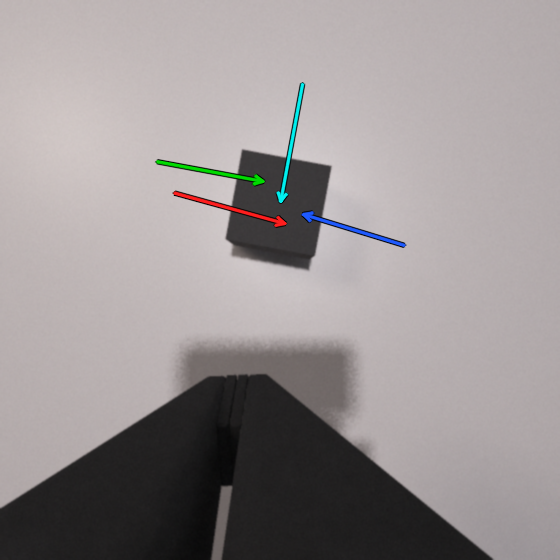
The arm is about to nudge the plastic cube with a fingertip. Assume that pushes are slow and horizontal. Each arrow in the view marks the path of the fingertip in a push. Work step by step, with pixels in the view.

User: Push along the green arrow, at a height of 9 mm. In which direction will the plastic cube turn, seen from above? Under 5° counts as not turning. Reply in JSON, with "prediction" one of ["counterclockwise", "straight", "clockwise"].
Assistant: Center of mass: (278, 208)
Path: (157, 161) to (262, 181)
Looking along the push, its line passes 12 mm left of the center of mass.
Pushing on the left turns it clockwise.
Answer: {"prediction": "clockwise"}
